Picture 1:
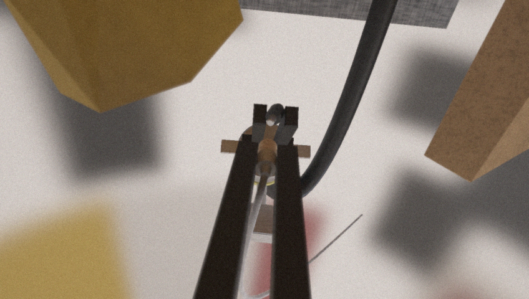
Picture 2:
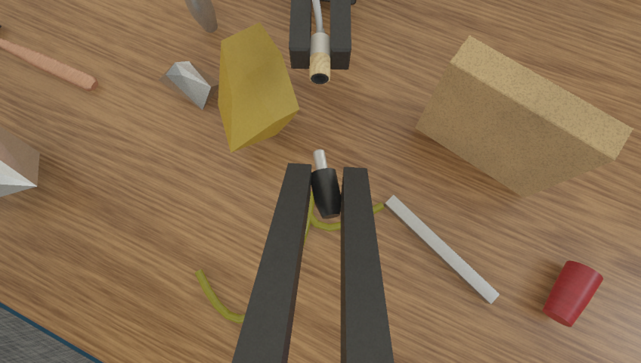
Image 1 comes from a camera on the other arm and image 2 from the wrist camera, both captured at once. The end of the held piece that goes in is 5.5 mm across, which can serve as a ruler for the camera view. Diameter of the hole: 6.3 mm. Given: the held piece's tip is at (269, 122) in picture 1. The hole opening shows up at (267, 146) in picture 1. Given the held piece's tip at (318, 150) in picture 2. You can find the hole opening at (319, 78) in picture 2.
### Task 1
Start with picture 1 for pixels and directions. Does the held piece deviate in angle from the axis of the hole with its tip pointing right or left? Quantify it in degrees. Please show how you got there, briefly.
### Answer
Tip at (269, 122)
30 mm back along its center line: (278, 108)
If it were straight, that would be at (271, 107)
The difference has a component of 7.1 px right
At about 1.25 px/mm, that's 7.1 / 1.25 = 5.7 mm
Its back end leans asin(5.7 / 30) = 11° that way, so its tip points left
Answer: Left, 11 degrees

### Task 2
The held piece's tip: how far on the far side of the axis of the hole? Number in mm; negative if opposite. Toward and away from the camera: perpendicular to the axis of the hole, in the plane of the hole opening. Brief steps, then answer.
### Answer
Picture 1: tip at (269, 122), hole at (267, 146)
Picture 2: tip at (318, 150), hole at (319, 78)
Let g be the gap along the axis, d the offset away from picture 1's camera, and s the offset to the right in picture 1
s ≈ -0.1 mm
In picture 1 it looks 16.7 mm out along the axis: 0.48 g - 0.88 d = 16.7
In picture 2 it looks 31.6 mm out along the axis: 0.82 g - 0.57 d = 31.6
Solving: g = 40.8 mm, d = 3.3 mm
Answer: 3.3
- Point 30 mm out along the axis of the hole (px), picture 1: (269, 125)
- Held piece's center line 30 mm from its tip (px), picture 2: (330, 213)
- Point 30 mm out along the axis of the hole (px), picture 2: (318, 132)
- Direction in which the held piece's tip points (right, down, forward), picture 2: [-0.18, -0.94, 0.29]
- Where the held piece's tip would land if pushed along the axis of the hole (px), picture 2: (319, 75)
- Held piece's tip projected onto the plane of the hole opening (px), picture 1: (267, 150)
